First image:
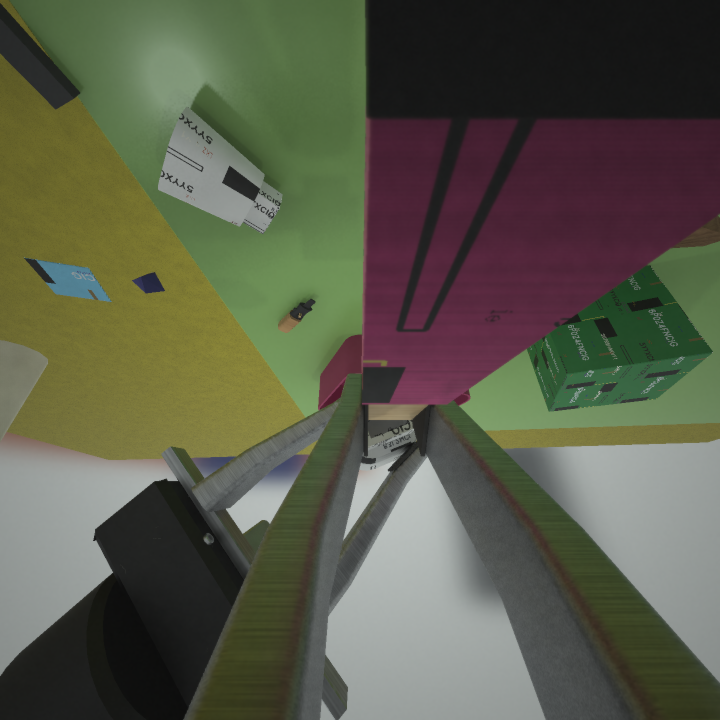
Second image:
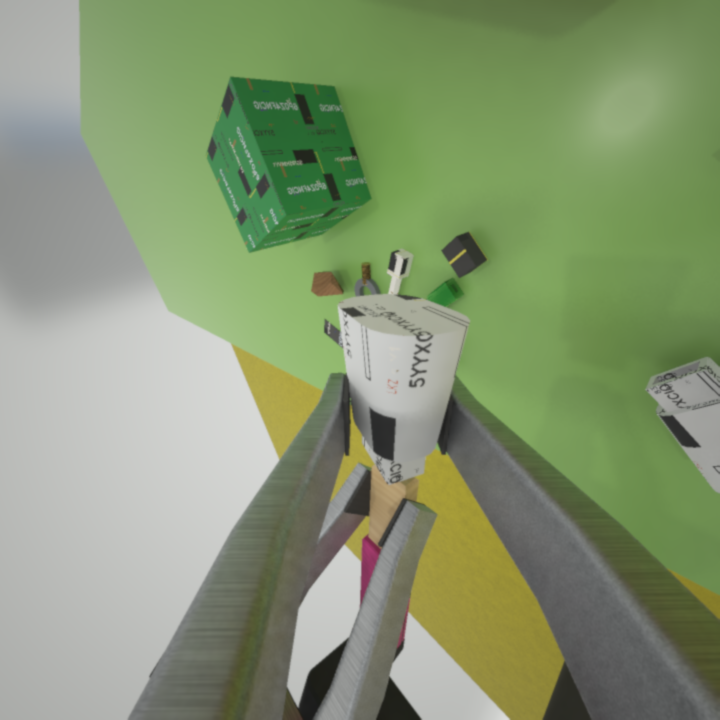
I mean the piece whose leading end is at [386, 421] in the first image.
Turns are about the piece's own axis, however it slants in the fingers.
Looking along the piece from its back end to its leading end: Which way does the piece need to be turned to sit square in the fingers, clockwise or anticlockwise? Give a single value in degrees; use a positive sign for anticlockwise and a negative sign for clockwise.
-22
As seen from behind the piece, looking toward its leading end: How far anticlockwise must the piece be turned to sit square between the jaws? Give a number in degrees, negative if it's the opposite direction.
-22
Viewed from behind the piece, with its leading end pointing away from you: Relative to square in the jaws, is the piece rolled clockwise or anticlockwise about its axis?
Anticlockwise
